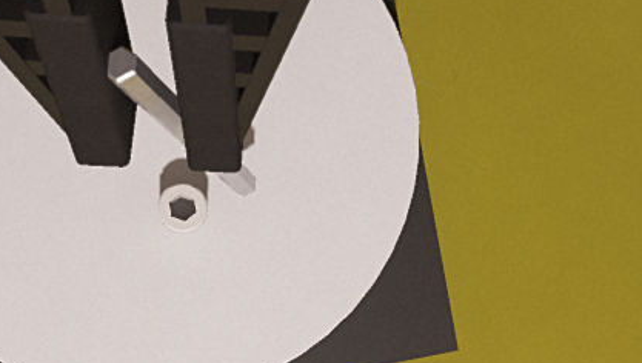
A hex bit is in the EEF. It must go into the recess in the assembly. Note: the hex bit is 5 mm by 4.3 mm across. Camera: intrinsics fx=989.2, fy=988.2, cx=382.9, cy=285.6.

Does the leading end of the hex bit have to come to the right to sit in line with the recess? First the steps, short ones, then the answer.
Tip at (245, 184), recess at (182, 207)
Gap along the axis ≈ 4.0 mm
Pushed straight in, it lands at (244, 187)
Its miss has a component of 61.5 px to the right
Scale that way ≈ 5.3 px/mm
Offset = 61.5 / 5.3 = 11.6 mm
Answer: No

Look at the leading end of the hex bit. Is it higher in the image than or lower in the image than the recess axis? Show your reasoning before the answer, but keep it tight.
Tip at (245, 184), recess at (182, 207)
Gap along the axis ≈ 4.0 mm
Pushed straight in, it lands at (244, 187)
Its miss has a component of 21.4 px toward the top of the picture
Scale that way ≈ 5.2 px/mm
Offset = 21.4 / 5.2 = 4.1 mm
Answer: Higher

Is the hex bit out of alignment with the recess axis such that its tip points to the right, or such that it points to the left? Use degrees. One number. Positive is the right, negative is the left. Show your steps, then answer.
Tip at (245, 184)
50 mm back along its center line: (147, 90)
If it were straight, that would be at (260, 137)
The difference has a component of 113.3 px to the left
At about 7.31 px/mm, that's 113.3 / 7.31 = 15.5 mm
Its rear end leans asin(15.5 / 50) = 18° that way, so its tip points to the right
Answer: 18

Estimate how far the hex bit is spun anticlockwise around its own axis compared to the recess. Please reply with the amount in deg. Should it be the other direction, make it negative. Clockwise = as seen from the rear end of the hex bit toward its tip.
-14

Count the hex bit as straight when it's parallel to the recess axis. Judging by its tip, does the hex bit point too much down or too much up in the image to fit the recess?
down

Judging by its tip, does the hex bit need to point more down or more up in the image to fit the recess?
up
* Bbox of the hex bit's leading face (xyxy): [233, 172, 256, 196]
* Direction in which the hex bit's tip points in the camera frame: [0.13, 0.16, 0.98]
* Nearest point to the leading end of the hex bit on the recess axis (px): (182, 204)
